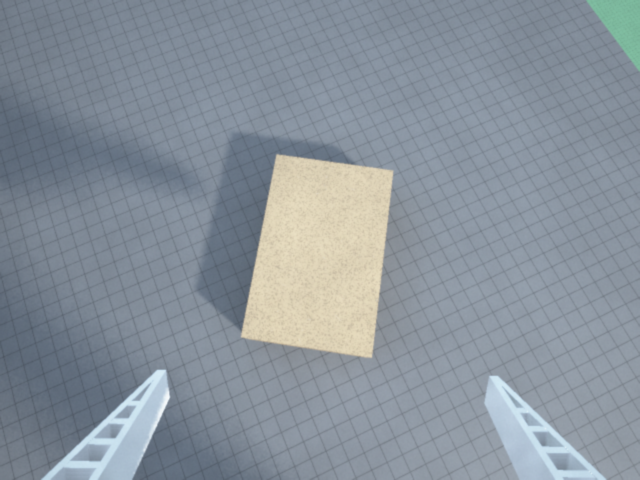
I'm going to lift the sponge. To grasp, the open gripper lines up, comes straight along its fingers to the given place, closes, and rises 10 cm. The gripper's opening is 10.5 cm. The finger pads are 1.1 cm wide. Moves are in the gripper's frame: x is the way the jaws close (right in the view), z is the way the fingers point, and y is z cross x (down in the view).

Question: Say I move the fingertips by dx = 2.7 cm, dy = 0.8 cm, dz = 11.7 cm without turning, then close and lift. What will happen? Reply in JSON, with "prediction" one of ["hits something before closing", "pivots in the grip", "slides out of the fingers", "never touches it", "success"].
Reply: {"prediction": "hits something before closing"}
